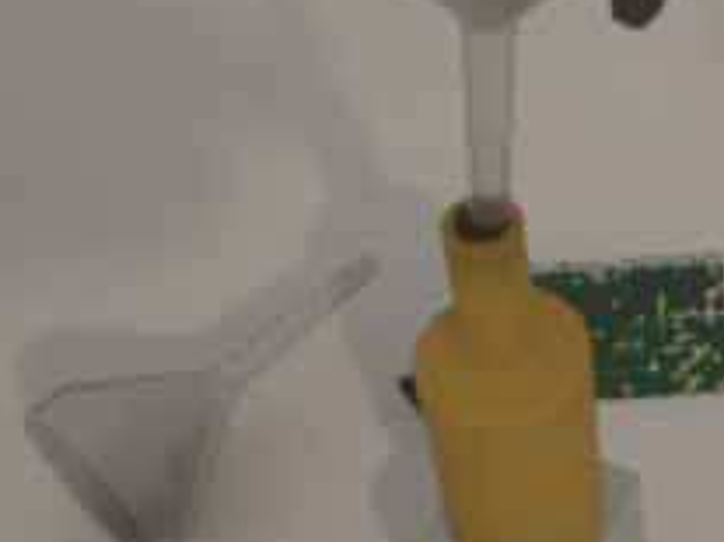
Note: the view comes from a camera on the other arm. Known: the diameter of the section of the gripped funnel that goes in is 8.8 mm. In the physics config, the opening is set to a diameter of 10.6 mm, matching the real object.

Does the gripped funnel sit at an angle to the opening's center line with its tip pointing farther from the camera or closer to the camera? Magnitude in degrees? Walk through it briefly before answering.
If it were straight, the gripped funnel would be seen about 43° from end-on
It's seen about 39° from end-on
Its tail end leans 43 - 39 = 4° closer to the camera, so its tip points farther from the camera
So: Farther, 4°
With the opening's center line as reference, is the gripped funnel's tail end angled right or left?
Right
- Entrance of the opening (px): (481,221)
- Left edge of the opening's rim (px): (452,226)
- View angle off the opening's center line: 43°
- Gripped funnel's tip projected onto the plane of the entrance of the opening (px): (490,217)
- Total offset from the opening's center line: 1.7 mm
